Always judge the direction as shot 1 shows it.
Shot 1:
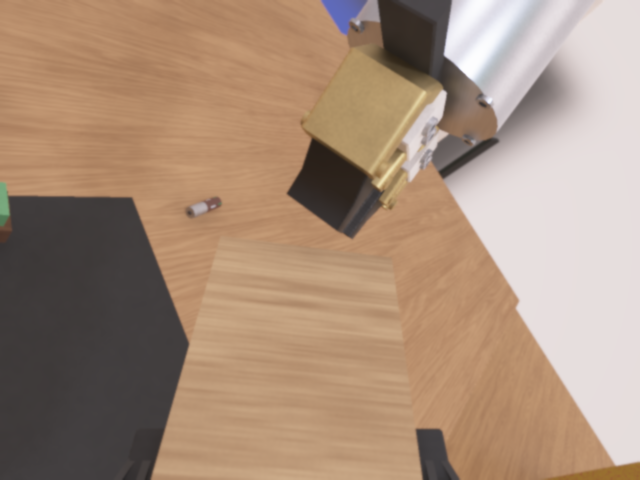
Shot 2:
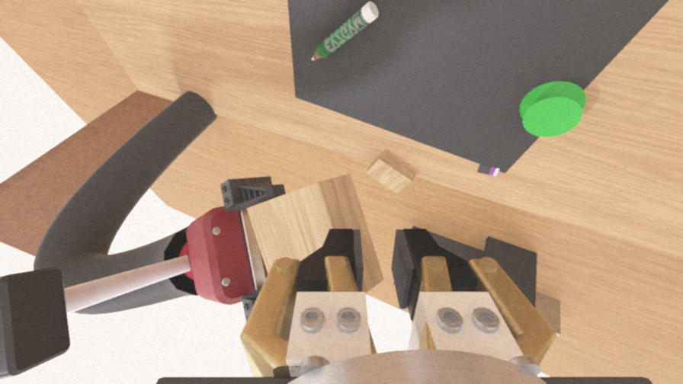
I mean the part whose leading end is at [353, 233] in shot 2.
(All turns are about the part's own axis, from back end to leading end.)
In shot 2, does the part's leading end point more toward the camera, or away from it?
Toward

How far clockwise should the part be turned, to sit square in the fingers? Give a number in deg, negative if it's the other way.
-8
